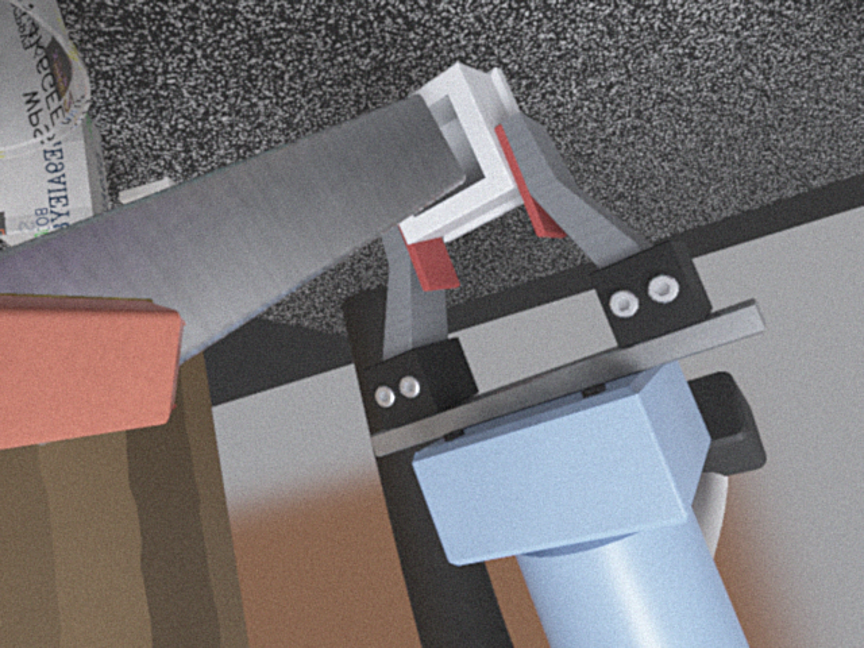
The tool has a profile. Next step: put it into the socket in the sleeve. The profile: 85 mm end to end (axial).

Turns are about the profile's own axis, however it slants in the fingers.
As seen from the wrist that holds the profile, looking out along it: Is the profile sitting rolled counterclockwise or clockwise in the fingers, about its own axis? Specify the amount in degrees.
counterclockwise, 28°

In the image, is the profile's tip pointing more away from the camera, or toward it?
away

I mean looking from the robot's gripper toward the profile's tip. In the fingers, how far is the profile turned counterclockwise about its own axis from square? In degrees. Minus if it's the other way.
28

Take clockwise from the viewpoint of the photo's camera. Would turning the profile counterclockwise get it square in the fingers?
no

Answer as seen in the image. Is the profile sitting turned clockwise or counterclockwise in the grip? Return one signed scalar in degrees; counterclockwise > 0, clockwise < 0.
28
